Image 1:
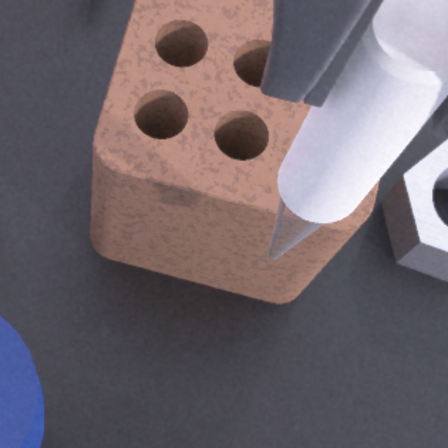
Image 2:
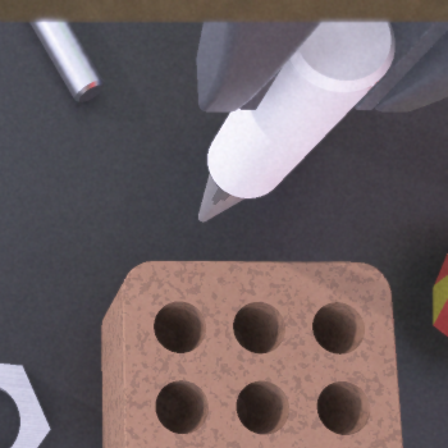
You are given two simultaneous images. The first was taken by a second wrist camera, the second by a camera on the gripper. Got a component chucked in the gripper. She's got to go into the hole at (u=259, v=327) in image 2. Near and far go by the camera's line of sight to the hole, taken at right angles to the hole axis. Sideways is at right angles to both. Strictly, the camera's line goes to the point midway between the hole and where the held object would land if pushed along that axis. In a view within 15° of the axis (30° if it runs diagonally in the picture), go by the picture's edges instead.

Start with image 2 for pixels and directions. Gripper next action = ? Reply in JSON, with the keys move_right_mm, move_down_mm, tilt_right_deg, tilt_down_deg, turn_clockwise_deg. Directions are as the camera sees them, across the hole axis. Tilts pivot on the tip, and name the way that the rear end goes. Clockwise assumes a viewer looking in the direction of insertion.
{"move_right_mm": 11.8, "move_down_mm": 24.7, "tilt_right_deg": 0, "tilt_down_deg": 0, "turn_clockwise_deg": 0}
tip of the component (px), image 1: [273, 254]
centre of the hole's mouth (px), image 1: [241, 135]
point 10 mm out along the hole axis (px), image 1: [251, 111]
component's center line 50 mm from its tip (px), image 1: [350, 137]
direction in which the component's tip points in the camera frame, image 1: [0.00, 0.23, 0.97]
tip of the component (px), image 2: [203, 217]
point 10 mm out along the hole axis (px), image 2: [273, 320]
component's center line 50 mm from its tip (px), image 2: [274, 125]
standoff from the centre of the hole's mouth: 2 mm
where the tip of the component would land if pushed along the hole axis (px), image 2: [201, 219]
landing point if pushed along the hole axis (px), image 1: [271, 257]
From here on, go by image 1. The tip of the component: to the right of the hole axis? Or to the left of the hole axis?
right
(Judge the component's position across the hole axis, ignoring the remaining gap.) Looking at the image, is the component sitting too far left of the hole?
No
